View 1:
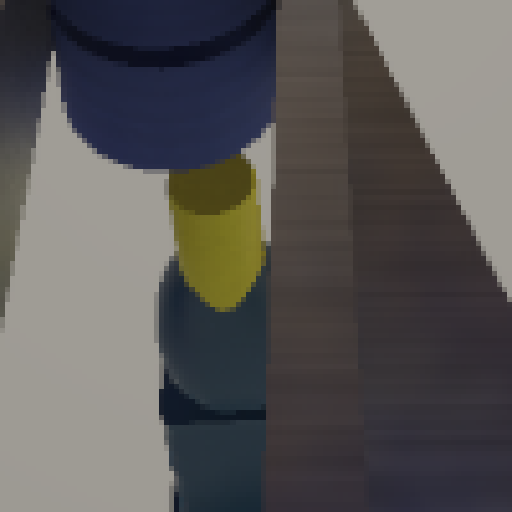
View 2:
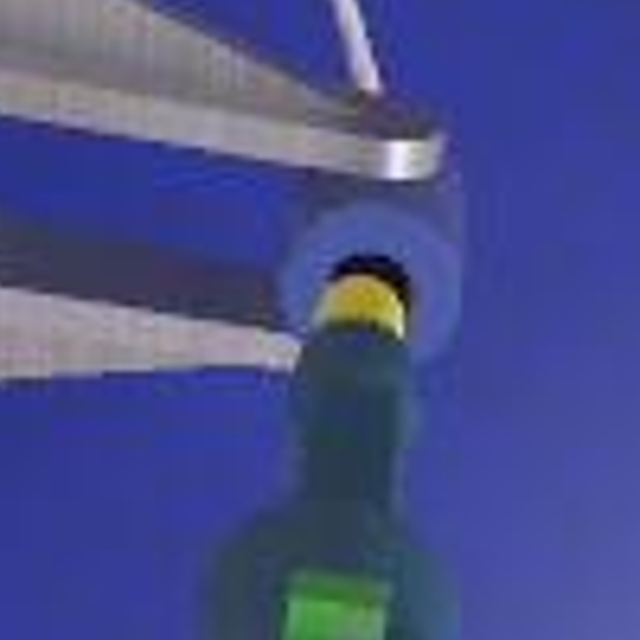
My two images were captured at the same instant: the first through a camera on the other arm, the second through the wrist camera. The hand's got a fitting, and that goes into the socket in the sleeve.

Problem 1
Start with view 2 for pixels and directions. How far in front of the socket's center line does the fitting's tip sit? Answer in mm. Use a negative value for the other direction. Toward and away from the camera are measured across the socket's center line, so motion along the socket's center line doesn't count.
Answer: 2.4
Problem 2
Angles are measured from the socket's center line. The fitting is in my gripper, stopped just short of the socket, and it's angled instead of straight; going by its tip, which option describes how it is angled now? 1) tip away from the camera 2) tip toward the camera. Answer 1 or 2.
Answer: 1
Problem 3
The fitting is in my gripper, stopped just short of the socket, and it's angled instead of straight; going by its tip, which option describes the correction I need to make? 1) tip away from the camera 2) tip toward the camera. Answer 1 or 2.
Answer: 2
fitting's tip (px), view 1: (211, 180)
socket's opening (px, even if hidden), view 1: (174, 88)
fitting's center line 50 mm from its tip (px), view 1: (253, 485)
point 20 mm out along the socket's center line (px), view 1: (188, 247)
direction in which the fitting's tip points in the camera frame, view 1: [-0.03, -0.73, -0.68]
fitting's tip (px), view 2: (360, 315)
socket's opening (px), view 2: (369, 292)
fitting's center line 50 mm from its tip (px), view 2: (330, 603)
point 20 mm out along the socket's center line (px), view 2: (356, 389)
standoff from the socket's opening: 10.5 mm
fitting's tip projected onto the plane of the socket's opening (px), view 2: (367, 267)
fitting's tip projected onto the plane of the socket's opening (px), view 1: (205, 92)
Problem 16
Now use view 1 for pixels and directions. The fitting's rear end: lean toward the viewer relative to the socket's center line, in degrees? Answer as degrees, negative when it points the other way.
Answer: -1
